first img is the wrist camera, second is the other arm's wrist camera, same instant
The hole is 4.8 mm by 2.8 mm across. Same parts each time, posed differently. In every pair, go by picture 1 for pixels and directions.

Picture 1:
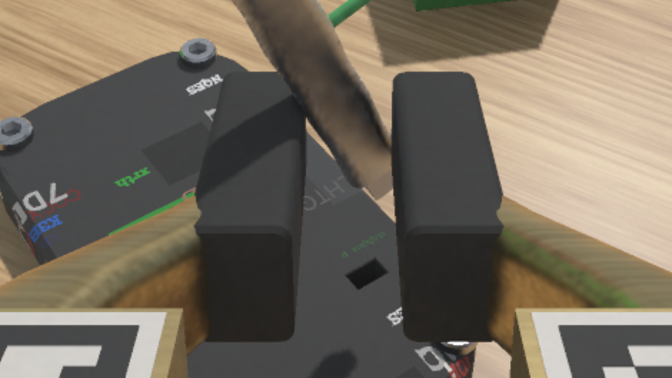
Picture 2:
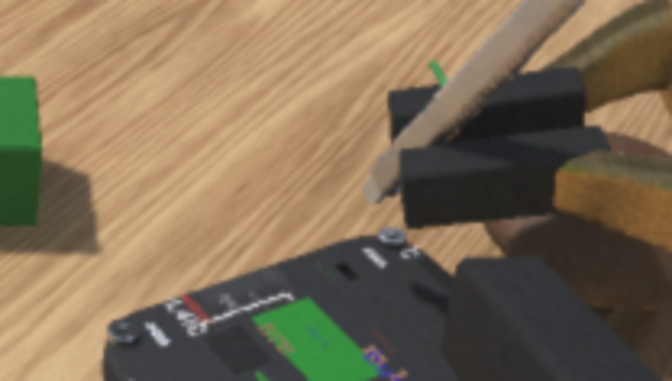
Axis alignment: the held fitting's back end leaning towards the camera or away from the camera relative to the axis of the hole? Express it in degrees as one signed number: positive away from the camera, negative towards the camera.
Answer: -14
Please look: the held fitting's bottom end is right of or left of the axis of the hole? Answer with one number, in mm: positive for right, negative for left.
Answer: 2.2
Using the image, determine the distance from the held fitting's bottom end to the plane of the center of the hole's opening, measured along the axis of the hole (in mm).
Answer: 17.2 mm

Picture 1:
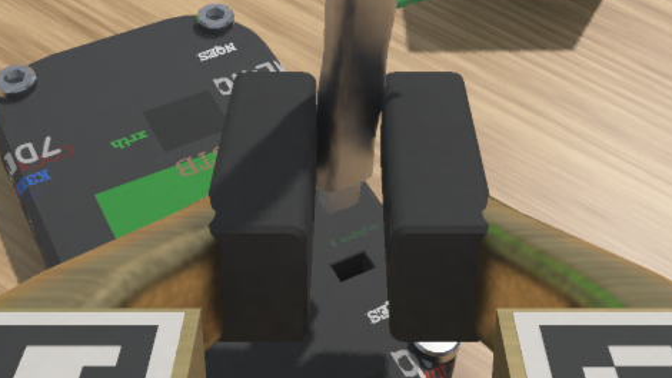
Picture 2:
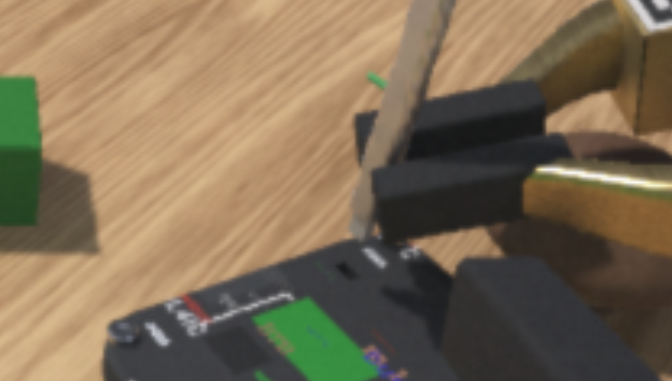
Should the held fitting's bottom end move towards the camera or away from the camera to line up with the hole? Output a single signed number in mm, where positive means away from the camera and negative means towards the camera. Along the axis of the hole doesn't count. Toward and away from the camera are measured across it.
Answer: -1.0
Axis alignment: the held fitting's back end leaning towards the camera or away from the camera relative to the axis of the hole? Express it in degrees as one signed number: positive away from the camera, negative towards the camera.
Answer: 0
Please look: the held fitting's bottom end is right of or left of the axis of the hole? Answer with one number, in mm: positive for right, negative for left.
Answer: -2.1
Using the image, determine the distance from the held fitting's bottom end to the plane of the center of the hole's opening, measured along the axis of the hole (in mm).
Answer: 10.9 mm

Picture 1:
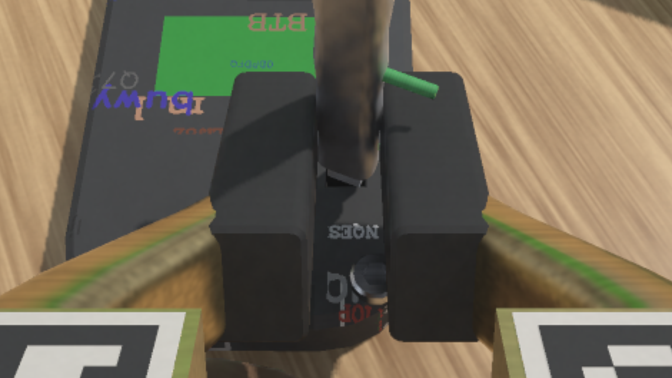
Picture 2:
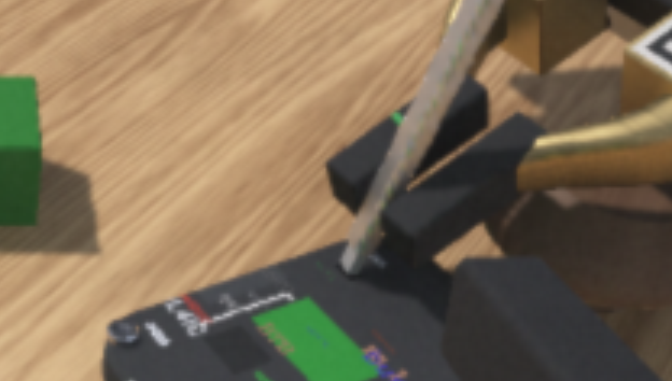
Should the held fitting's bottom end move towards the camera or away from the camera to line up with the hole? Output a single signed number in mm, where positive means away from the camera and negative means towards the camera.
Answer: 0.1
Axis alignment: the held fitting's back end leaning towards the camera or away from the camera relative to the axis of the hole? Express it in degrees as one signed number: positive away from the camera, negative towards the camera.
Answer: -12
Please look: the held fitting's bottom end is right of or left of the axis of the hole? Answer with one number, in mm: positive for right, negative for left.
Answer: 0.1
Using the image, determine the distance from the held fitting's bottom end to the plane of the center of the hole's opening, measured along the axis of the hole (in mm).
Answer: 0.5 mm

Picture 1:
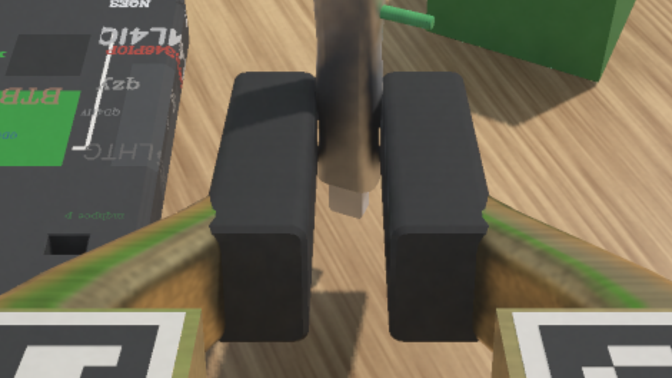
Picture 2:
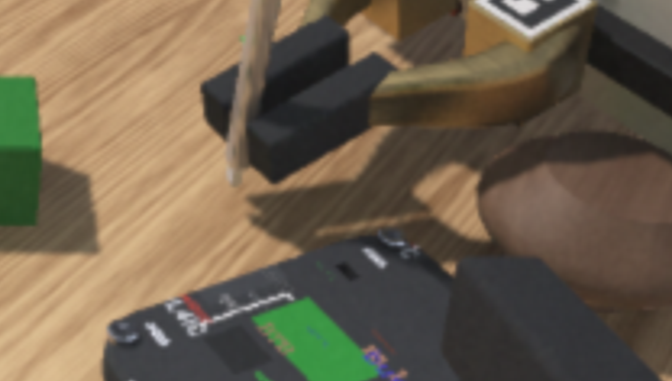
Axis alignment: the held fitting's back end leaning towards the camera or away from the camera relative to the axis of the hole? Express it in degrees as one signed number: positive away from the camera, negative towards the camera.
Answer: 3
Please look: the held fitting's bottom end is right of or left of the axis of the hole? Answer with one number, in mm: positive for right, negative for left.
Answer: 33.3
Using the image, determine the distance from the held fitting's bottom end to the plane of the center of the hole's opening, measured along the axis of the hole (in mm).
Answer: 0.6 mm
